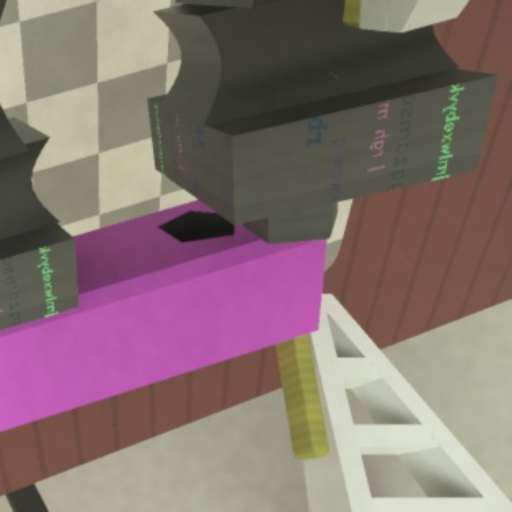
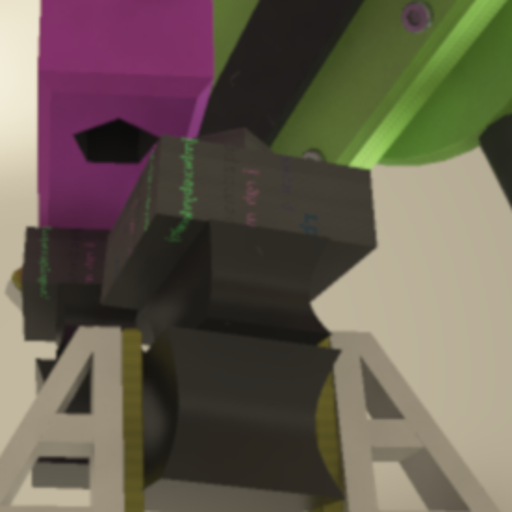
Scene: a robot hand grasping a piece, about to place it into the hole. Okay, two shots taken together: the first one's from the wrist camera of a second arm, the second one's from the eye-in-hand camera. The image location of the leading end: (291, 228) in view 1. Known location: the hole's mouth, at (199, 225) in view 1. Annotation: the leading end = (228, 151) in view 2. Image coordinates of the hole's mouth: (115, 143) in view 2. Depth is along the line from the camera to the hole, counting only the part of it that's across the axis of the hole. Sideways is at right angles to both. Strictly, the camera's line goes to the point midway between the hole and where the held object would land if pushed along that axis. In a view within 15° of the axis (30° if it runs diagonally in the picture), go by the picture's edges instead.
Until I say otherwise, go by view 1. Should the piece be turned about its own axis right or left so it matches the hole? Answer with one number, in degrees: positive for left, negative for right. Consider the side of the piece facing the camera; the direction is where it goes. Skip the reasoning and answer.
-9
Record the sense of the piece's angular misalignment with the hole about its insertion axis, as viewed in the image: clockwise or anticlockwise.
clockwise
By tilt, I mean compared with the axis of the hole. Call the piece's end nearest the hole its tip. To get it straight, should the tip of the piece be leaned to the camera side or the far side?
Lean it 2° to the far side.
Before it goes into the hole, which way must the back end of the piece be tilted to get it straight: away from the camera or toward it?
The back end must be tilted 2° toward the camera.
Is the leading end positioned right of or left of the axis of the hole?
right
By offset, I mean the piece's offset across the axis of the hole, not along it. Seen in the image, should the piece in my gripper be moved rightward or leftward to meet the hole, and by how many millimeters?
Leftward, 10.9 mm
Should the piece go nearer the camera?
No
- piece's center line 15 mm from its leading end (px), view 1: (295, 103)
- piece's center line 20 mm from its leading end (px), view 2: (225, 306)
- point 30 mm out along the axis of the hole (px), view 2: (111, 371)
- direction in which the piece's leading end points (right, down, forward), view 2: [0.07, -0.95, 0.29]
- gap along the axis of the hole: 3.1 mm
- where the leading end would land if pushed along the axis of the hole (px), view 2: (227, 129)
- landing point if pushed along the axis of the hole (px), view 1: (289, 250)
